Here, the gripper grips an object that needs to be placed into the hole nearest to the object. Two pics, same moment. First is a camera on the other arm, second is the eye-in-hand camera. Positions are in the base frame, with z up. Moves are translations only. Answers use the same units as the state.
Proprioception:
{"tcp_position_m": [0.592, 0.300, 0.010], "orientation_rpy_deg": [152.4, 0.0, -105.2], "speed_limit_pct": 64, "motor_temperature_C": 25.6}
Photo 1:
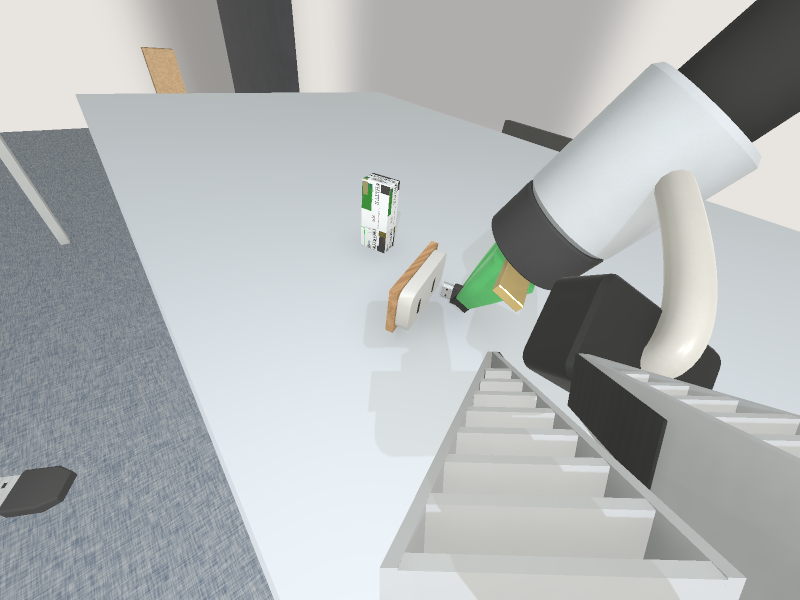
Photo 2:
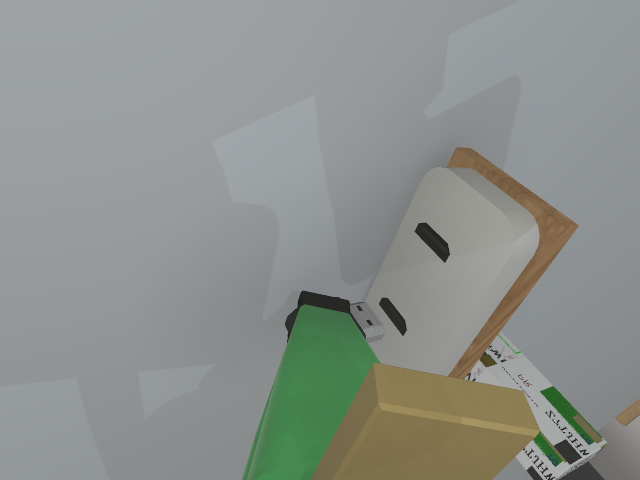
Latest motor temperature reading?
25.6 C
